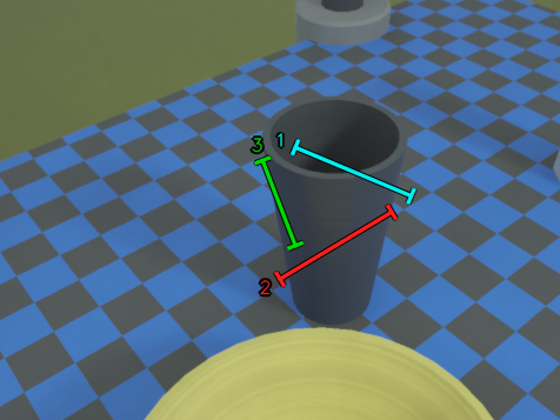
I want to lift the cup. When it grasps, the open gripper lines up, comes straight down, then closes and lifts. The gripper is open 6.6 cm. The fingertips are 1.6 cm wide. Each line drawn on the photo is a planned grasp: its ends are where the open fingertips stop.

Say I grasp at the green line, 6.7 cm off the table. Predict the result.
A finger hits the cup on the way in.
